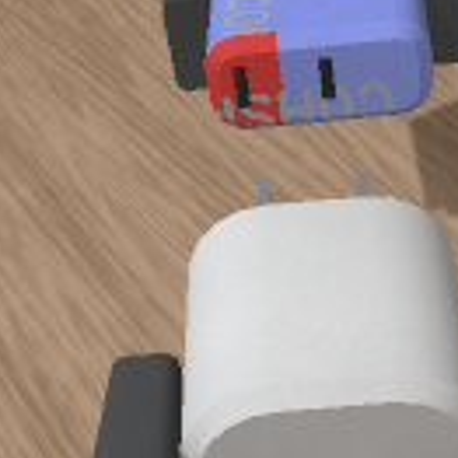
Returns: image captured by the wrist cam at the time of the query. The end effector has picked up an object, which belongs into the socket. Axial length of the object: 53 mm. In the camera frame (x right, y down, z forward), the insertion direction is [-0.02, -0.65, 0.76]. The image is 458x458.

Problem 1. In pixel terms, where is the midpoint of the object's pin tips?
[315, 193]

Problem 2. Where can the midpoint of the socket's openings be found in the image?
[284, 83]

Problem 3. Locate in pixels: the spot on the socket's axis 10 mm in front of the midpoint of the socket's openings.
[283, 117]

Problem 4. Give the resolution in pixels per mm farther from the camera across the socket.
6.1

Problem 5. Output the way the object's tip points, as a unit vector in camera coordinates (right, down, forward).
[-0.06, -0.64, 0.77]

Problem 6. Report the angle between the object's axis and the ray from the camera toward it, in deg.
32

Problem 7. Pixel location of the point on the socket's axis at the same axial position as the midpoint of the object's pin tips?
[282, 196]

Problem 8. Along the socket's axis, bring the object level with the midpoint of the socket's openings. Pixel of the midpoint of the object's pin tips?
[313, 80]

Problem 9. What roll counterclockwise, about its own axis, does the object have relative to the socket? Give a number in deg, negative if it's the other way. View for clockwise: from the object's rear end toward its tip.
-2

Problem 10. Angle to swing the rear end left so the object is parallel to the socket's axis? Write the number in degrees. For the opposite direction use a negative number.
+2

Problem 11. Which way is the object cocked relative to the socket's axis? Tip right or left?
left

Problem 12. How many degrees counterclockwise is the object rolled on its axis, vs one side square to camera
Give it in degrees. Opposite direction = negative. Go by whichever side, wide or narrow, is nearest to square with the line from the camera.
0

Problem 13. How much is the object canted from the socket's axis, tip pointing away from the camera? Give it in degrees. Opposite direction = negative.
+1

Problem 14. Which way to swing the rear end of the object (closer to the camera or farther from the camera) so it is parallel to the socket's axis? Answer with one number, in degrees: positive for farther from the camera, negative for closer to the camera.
+1
